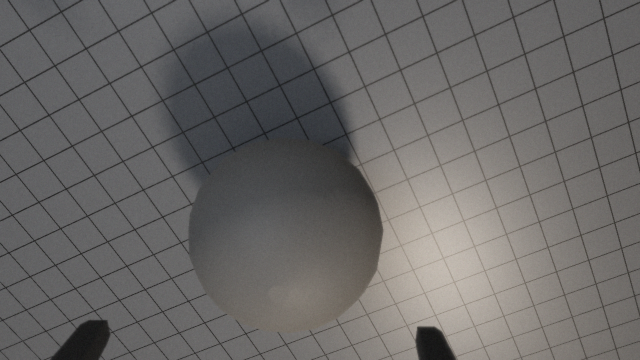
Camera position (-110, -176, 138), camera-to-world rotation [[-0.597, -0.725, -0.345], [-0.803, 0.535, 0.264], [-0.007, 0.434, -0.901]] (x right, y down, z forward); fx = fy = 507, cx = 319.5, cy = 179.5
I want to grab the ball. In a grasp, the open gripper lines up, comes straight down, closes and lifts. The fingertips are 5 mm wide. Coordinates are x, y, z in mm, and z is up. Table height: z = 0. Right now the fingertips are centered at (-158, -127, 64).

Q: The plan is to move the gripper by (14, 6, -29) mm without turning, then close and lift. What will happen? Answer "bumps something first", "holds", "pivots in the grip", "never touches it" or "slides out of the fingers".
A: bumps something first

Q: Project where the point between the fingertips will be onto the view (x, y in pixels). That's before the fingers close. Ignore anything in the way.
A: (217, 216)

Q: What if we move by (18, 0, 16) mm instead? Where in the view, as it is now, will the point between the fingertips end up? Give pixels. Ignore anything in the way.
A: (175, 332)

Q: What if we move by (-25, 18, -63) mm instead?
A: (290, 267)
